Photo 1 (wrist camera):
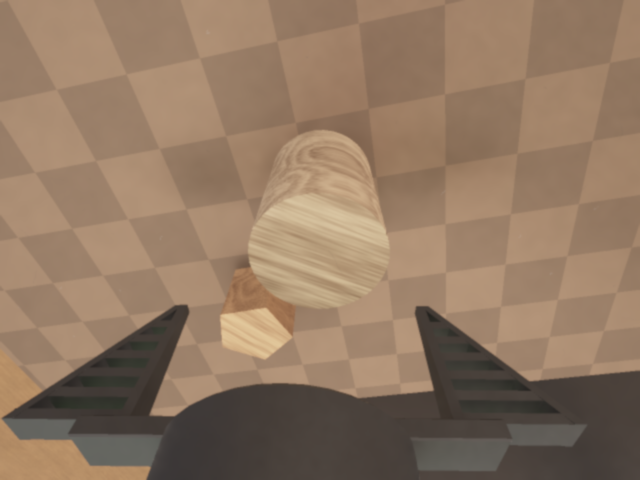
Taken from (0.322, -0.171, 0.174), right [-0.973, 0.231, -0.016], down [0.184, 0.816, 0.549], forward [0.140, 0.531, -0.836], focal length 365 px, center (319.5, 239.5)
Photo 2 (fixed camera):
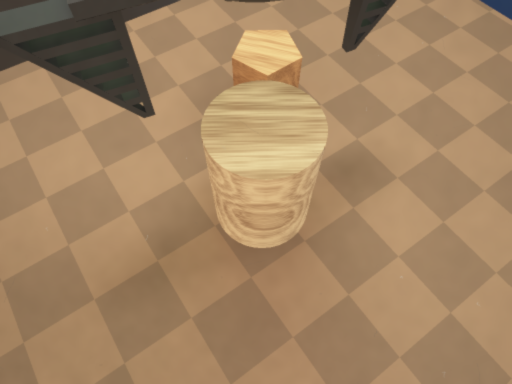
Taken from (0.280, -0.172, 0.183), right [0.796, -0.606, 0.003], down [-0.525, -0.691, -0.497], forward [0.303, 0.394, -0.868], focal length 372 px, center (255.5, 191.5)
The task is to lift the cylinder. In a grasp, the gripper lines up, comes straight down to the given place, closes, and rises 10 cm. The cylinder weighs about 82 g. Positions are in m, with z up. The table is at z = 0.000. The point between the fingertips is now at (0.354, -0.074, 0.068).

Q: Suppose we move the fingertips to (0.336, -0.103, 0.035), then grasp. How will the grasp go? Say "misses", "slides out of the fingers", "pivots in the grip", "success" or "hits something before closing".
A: success
